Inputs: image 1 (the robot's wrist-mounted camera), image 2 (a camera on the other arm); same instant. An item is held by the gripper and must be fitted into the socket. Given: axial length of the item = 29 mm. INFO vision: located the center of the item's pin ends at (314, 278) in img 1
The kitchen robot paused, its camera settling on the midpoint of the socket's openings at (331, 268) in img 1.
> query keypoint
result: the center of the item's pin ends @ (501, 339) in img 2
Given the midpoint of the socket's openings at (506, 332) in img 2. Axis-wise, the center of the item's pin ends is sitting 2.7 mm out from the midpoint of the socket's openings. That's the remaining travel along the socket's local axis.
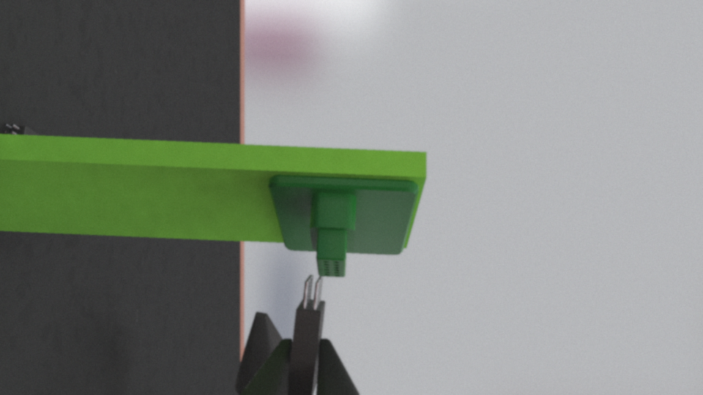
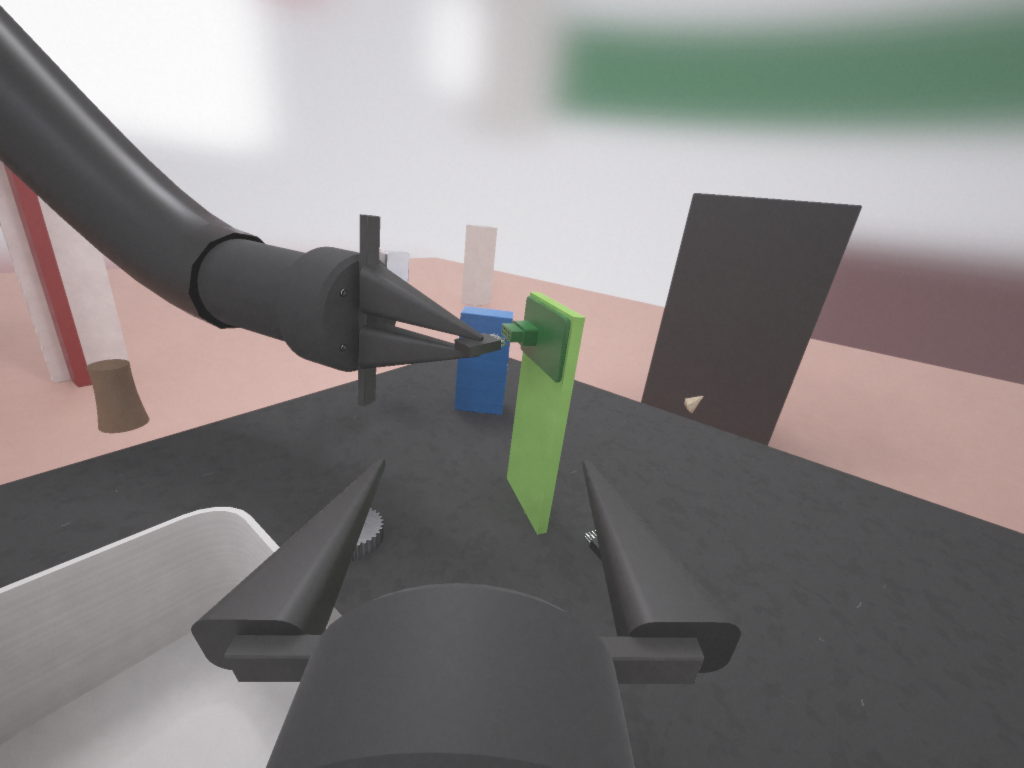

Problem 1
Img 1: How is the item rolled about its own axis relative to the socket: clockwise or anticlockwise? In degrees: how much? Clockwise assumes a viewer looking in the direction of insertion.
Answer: anticlockwise, 1 deg

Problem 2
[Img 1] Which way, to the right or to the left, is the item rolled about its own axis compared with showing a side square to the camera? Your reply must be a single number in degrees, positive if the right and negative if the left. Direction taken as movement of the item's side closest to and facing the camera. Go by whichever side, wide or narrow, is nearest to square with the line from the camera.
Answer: -4

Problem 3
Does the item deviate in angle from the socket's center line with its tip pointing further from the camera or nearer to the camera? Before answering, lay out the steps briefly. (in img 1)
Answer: If it were straight, the item would be seen about 76° from end-on
It's seen about 98° from end-on
Its rear end leans 98 - 76 = 22° further from the camera, so its tip points nearer to the camera
Answer: nearer

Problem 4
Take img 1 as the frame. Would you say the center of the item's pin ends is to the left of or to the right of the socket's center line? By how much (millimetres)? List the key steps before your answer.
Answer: Tip at (314, 278), socket at (331, 268)
Gap along the axis ≈ 2.7 mm
Pushed straight in, it lands at (315, 268)
Its miss has a component of 16.2 px to the left
Scale that way ≈ 3.97 px/mm
Offset = 16.2 / 3.97 = 4.1 mm
Answer: left, 4.1 mm

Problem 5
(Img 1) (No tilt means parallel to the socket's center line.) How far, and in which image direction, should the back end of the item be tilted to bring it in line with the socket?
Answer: 3° to the right

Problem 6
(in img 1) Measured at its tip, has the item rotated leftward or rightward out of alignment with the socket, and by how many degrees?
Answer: Rightward, 3°

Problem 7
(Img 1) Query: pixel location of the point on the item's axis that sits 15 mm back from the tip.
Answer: (307, 337)

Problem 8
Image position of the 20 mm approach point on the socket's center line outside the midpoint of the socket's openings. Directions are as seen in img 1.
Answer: (326, 348)

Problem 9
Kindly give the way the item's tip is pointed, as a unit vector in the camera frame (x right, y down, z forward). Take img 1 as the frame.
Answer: [0.11, -0.99, -0.01]

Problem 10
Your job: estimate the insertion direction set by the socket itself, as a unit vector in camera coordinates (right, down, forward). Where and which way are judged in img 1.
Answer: [0.04, -0.94, 0.35]

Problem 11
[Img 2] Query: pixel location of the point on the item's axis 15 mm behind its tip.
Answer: (481, 343)

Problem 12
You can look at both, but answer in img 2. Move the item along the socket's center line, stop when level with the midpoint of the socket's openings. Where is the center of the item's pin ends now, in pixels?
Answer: (505, 339)

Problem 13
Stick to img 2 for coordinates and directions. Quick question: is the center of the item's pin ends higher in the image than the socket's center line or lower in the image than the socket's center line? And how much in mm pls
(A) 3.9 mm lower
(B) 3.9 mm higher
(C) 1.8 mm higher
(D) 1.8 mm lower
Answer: A

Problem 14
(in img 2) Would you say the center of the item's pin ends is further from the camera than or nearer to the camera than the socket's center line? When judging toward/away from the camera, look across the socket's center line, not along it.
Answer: further
